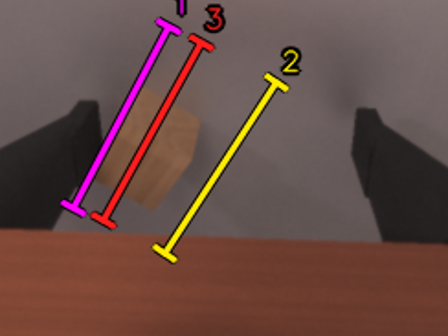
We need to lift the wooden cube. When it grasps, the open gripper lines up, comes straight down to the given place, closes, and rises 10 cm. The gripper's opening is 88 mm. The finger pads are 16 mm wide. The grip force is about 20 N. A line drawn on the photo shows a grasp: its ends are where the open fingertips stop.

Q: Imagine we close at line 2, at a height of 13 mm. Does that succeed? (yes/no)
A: no
